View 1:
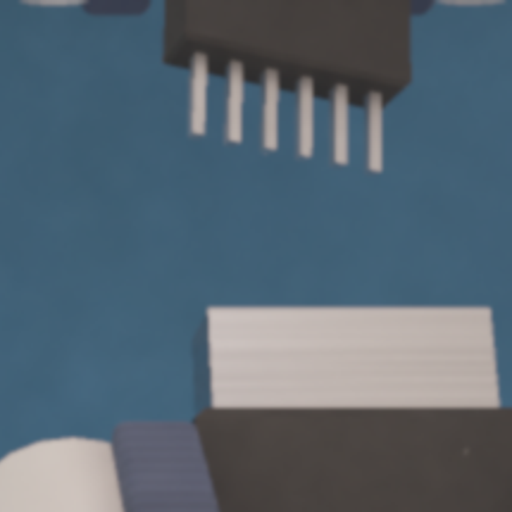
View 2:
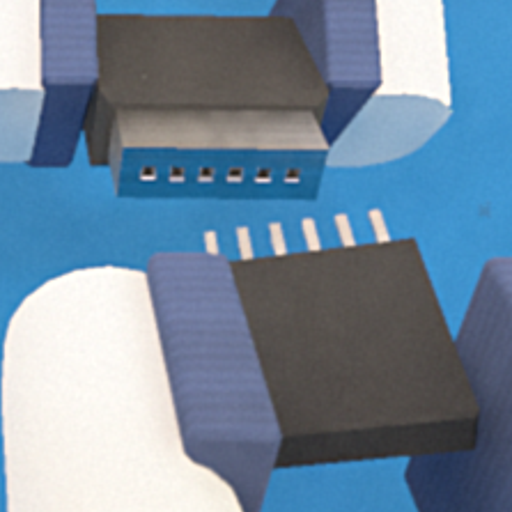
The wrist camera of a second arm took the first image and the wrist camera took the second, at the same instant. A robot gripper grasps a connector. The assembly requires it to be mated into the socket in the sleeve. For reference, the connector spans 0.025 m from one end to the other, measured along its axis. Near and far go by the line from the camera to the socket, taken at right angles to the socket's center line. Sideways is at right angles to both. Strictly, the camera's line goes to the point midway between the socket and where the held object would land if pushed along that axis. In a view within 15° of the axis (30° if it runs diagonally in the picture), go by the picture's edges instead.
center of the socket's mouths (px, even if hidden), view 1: (336, 325)
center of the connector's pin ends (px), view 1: (285, 154)
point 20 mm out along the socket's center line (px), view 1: (317, 50)
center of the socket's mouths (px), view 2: (221, 174)
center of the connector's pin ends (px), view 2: (290, 225)
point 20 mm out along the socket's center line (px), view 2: (267, 315)
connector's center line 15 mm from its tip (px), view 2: (320, 346)
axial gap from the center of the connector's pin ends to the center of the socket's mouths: 11 mm
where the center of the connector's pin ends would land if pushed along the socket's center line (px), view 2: (263, 153)
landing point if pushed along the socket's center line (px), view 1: (295, 312)
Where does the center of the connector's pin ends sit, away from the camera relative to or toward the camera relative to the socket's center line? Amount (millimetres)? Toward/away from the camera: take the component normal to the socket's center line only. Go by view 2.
0 mm
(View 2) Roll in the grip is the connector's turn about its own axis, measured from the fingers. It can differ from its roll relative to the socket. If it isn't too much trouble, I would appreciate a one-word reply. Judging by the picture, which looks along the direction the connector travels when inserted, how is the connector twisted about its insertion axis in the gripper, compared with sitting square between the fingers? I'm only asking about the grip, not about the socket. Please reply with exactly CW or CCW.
CCW
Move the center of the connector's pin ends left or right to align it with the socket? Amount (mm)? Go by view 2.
left, 4 mm
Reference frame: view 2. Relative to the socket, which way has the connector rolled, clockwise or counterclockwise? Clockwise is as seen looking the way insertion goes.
counterclockwise
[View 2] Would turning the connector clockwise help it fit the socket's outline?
Yes.
